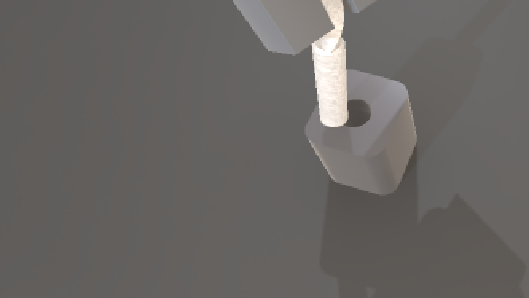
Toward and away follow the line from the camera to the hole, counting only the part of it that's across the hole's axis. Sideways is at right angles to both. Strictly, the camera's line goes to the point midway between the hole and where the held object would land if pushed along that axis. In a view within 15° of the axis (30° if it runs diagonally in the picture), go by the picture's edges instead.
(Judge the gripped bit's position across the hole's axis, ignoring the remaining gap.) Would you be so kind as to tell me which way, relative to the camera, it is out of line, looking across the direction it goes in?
Toward the camera

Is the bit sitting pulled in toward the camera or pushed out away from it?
Pulled in toward the camera, 0.8 mm.

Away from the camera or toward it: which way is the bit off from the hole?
toward

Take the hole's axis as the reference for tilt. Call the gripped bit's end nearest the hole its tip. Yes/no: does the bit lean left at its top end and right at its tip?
no

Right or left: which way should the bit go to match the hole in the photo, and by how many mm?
Right, 5.2 mm
